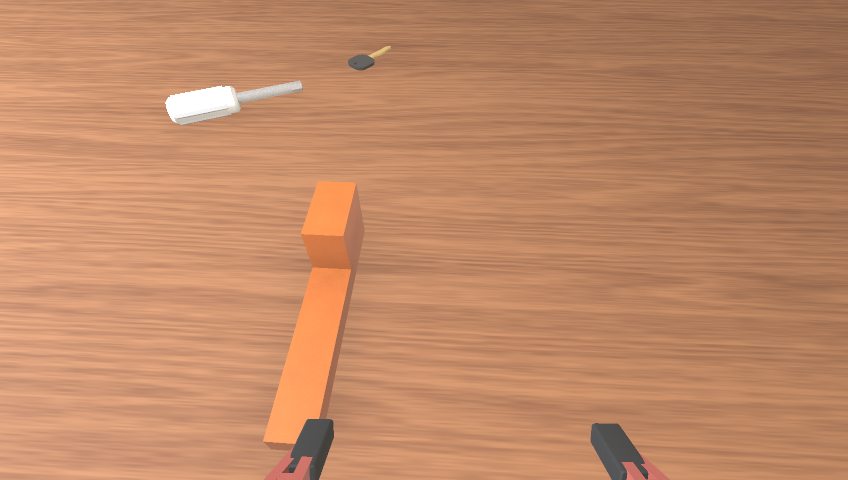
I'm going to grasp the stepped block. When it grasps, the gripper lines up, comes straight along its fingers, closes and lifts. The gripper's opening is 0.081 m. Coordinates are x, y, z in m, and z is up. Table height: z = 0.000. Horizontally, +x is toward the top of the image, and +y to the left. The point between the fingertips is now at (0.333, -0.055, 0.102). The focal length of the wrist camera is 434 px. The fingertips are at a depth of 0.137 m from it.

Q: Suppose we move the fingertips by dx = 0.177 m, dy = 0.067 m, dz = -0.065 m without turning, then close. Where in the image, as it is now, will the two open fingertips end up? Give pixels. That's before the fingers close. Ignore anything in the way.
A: (287, 188) and (404, 189)

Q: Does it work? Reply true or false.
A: true

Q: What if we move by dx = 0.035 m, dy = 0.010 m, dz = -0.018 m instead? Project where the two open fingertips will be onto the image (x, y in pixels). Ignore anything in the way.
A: (328, 351) and (531, 353)

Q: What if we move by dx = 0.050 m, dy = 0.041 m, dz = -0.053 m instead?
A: (281, 354) and (448, 356)

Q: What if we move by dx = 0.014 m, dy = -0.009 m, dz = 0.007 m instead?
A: (362, 377) and (612, 380)
